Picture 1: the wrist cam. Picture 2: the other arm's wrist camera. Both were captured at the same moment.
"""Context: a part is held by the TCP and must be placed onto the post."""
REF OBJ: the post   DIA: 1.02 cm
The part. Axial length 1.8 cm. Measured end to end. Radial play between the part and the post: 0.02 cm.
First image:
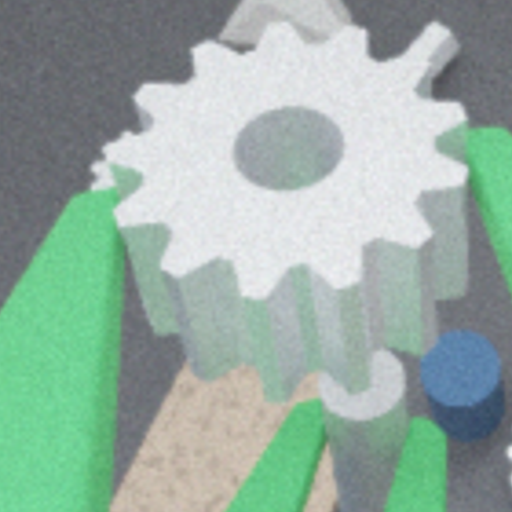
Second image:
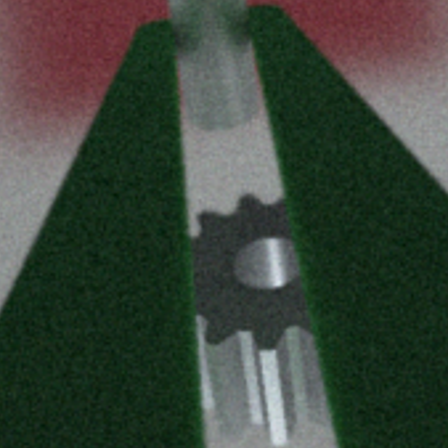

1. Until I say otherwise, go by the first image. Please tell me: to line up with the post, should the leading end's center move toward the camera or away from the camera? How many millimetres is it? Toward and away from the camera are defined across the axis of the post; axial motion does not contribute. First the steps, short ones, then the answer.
The first image: leading end at (306, 259), post at (361, 381)
The second image: leading end at (269, 262), post at (222, 110)
Let g be the gap along the axis, d the offset away from the first image's camera, and s the offset to the right in the first image
s ≈ -4.1 mm
In the first image it looks 13.0 mm out along the axis: 0.52 g + 0.85 d + 0.02 s = 13.0
In the second image it looks 23.1 mm out along the axis: 0.84 g - 0.5 d - 0.21 s = 23.1
Solving: g = 26.1 mm, d = -0.6 mm
Answer: away, 0.6 mm
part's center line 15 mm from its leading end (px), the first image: (291, 165)
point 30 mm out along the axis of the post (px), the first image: (342, 225)
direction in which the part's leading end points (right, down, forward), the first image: [0.02, 0.67, 0.74]
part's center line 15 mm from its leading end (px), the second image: (278, 338)
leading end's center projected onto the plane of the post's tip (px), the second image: (249, 114)
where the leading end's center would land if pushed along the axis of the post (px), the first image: (327, 391)
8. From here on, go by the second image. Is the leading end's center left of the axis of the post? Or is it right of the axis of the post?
right
